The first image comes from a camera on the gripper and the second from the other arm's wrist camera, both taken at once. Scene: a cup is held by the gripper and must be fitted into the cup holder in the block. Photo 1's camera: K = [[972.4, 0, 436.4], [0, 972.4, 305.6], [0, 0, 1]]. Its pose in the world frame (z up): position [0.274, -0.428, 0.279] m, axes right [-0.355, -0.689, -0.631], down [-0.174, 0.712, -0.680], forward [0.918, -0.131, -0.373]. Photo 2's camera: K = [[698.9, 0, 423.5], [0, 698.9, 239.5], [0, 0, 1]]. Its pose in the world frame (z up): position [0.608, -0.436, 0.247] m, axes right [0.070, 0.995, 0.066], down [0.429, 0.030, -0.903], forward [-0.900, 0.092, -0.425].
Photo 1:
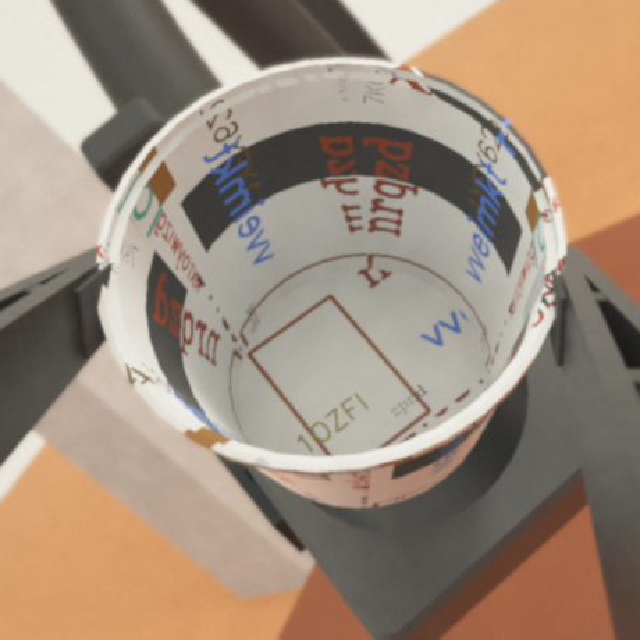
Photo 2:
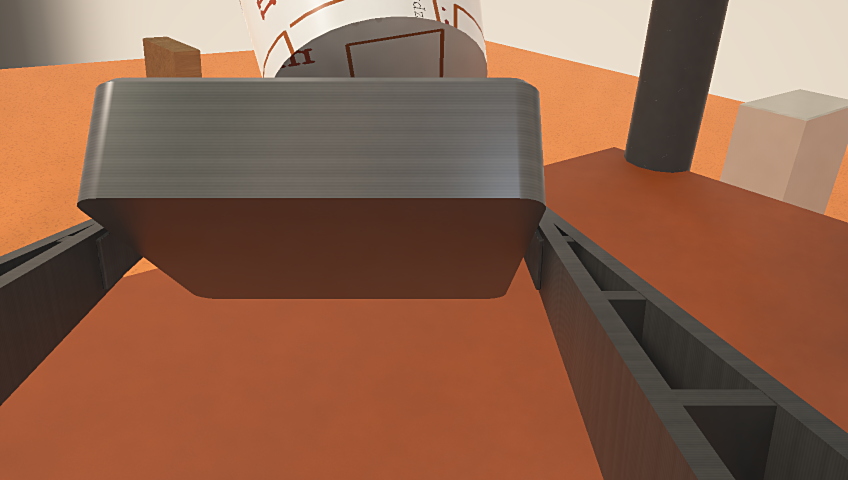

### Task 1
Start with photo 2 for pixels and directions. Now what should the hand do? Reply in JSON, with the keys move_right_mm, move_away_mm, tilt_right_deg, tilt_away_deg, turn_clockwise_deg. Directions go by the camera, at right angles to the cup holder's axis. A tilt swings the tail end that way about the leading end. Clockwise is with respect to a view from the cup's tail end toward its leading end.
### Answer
{"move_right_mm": -2.5, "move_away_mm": 1.6, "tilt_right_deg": 10, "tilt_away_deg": -6, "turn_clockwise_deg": 0}
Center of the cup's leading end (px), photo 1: (363, 380)
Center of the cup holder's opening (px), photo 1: (398, 399)
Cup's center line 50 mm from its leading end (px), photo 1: (333, 256)
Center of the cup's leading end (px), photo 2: (380, 92)
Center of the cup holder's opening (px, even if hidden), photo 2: (367, 157)
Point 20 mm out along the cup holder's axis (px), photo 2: (370, 78)
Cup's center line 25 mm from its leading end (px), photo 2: (363, 7)
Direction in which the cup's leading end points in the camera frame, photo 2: [0.19, 0.91, -0.38]
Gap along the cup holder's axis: 15.5 mm
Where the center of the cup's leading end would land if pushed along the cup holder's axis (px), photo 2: (379, 154)
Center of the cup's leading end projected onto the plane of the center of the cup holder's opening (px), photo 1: (384, 403)
